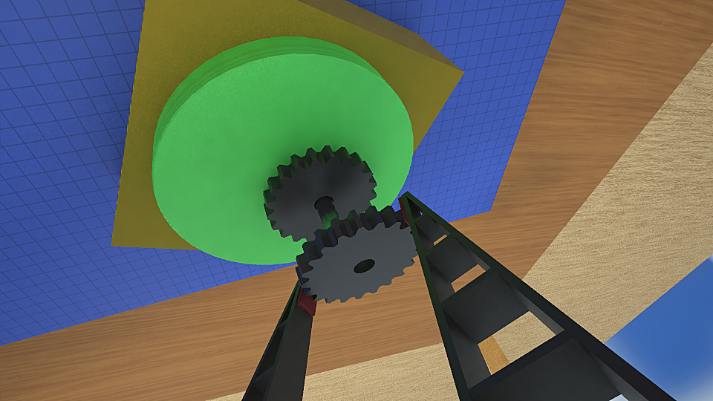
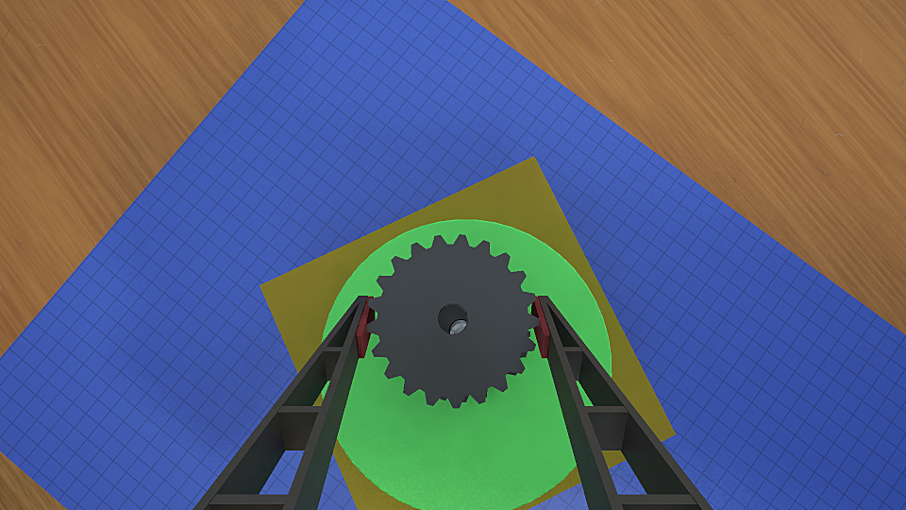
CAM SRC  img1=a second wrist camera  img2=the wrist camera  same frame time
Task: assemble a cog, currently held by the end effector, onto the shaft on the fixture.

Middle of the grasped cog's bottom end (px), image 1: [356, 249]
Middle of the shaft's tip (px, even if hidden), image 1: [341, 244]
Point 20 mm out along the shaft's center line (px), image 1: [358, 286]
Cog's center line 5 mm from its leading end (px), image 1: [361, 259]
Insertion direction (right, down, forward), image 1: [-0.34, -0.66, 0.67]
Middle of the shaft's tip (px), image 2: [462, 335]
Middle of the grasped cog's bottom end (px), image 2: [452, 319]
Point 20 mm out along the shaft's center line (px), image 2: [463, 340]
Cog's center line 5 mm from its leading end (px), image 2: [452, 319]
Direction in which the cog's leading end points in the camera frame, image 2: [-0.02, 0.17, 0.99]
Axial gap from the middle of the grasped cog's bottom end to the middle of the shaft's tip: 3 mm
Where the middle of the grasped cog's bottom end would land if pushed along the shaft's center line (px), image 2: [452, 319]
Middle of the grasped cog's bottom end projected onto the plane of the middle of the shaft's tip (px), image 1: [354, 244]

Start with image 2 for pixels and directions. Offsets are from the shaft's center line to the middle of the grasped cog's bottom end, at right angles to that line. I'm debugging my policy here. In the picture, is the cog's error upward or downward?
Upward

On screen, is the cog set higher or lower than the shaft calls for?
higher

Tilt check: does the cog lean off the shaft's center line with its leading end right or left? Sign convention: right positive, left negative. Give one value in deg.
-1

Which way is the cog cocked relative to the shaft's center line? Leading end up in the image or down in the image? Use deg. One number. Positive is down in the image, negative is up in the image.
4

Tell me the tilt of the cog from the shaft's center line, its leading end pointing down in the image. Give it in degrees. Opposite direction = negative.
4

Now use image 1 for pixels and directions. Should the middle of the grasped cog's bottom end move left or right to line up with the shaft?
Left

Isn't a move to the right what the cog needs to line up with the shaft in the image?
No
